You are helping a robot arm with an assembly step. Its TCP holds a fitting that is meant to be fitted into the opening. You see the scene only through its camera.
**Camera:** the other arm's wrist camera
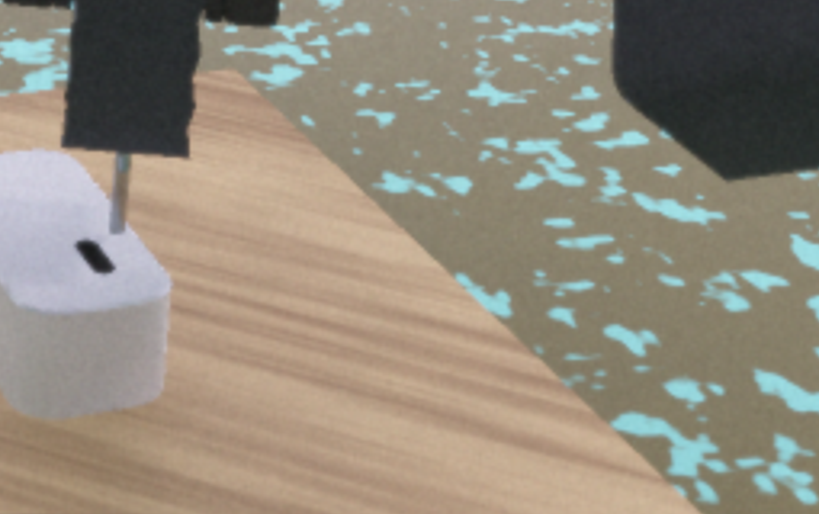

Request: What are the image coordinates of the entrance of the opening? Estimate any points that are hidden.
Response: (94, 256)
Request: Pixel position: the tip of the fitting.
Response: (117, 225)
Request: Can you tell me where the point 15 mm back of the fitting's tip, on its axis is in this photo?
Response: (126, 116)
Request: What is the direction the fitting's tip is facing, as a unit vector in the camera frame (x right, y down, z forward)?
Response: [-0.07, 0.95, 0.30]
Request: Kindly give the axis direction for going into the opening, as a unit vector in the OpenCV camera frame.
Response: [-0.04, 0.90, 0.43]
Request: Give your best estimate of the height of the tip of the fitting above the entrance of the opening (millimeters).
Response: 3.3
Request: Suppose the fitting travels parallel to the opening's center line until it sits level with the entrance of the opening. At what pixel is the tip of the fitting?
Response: (115, 247)
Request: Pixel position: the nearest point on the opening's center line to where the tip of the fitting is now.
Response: (96, 234)
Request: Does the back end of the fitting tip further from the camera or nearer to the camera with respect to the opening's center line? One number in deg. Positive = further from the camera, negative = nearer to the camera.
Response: 8
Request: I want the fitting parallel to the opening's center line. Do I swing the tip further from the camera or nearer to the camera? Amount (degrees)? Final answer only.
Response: 8 degrees further
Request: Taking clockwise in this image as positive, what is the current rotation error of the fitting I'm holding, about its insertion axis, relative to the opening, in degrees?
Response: +22°
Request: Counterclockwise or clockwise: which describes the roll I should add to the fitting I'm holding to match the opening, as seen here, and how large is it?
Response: Counterclockwise, 22°.
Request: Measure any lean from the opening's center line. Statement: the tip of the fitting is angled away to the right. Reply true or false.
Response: false
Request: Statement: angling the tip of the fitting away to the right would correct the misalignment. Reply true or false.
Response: true
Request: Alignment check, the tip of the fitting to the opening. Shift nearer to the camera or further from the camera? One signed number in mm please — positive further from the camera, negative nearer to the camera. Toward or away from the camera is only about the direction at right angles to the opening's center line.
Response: -2.9
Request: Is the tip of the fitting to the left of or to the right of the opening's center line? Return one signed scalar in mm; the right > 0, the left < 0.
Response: 2.7
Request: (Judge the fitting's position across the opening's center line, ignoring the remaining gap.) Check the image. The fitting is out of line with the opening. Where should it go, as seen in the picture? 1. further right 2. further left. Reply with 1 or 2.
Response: 2
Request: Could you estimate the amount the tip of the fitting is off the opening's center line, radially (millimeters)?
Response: 3.9
